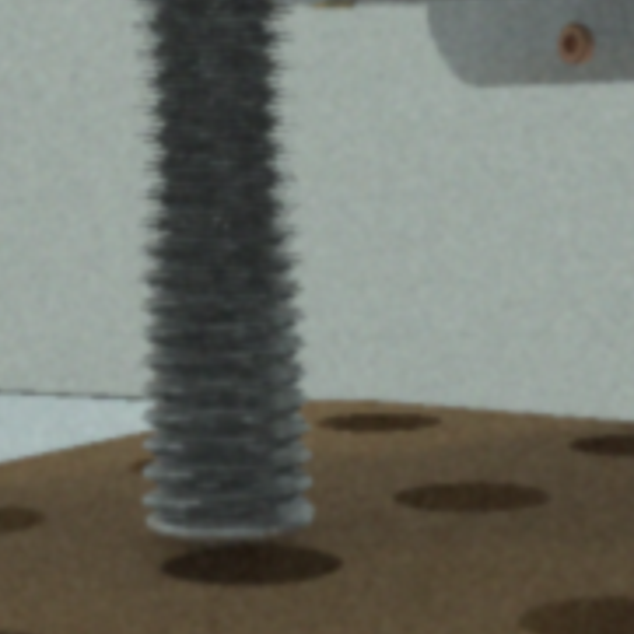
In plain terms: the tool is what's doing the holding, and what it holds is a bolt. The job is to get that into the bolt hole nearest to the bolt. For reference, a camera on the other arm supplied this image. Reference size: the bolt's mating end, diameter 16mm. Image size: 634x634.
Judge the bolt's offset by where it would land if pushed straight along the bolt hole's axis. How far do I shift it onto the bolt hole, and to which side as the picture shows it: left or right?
2 mm to the right

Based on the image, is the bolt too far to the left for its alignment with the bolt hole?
Yes

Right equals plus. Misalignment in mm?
-2 mm

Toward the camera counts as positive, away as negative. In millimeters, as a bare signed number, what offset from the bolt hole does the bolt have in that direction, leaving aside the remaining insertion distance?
-5

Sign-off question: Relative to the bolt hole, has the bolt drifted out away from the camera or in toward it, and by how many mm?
Out away from the camera, 5 mm

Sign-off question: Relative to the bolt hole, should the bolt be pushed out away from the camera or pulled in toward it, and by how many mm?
In toward the camera, 5 mm
